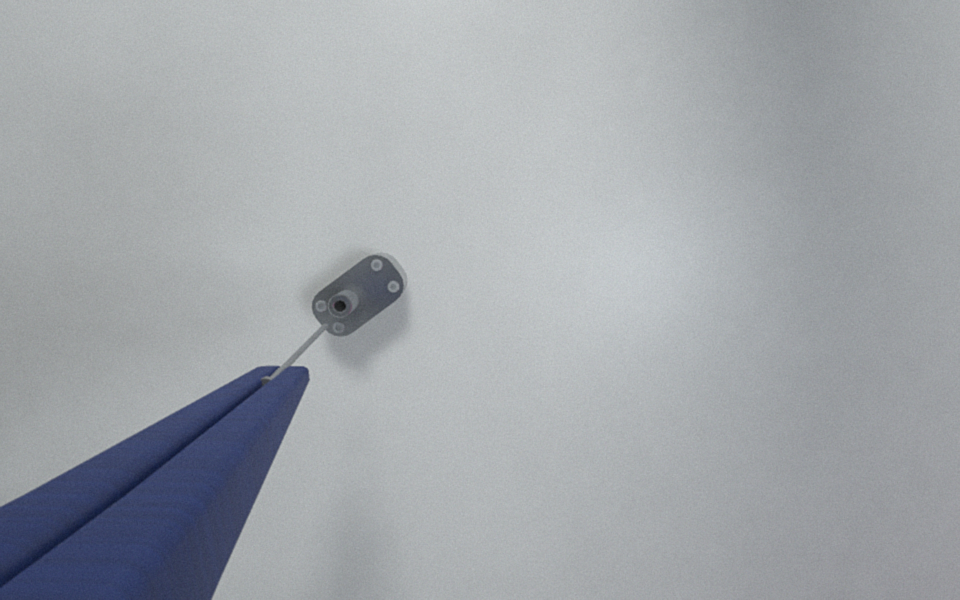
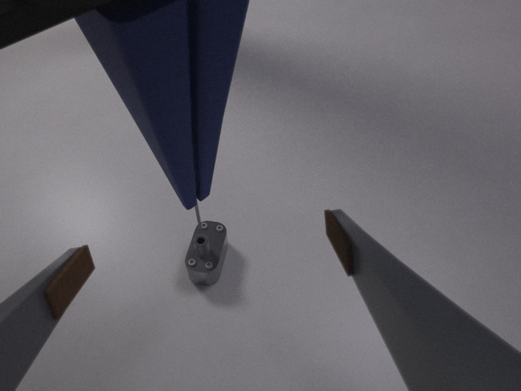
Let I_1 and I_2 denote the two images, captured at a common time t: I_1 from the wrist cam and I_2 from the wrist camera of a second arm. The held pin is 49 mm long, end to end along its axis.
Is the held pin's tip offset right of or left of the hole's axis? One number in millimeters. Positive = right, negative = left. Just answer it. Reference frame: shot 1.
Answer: -0.6

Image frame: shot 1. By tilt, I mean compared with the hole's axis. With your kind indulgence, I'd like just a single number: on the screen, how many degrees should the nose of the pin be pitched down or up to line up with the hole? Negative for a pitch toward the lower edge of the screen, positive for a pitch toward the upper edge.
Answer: -7°

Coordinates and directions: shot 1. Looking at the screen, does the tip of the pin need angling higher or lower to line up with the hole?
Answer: Lower

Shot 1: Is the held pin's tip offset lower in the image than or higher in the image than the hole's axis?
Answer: lower

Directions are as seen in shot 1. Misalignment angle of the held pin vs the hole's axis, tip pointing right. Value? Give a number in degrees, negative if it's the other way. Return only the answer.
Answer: 5

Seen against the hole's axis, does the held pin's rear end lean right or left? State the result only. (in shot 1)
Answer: left

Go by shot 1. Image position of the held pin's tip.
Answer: [327, 323]

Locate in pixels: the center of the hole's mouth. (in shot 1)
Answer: [339, 306]

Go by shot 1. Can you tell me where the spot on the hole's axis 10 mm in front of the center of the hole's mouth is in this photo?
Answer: [333, 310]

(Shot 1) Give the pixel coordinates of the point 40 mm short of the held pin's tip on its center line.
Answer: [280, 371]

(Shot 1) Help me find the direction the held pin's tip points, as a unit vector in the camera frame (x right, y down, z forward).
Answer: [0.00, -0.28, 0.96]

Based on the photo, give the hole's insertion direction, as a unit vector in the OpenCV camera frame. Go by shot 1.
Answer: [-0.08, -0.15, 0.99]

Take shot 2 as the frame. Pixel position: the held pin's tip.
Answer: [200, 229]

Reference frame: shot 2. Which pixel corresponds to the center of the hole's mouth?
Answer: [200, 240]

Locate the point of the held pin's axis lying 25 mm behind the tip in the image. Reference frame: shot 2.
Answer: [196, 209]

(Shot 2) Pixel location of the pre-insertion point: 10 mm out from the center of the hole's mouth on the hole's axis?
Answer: [199, 231]

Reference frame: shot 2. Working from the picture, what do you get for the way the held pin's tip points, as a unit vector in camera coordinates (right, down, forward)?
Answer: [-0.06, 0.50, 0.86]

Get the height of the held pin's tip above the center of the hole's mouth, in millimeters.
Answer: 17.2 mm

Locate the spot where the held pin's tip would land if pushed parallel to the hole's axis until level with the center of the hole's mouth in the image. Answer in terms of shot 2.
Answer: [203, 244]

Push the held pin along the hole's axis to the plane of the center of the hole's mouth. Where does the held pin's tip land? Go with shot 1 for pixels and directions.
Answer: [338, 314]
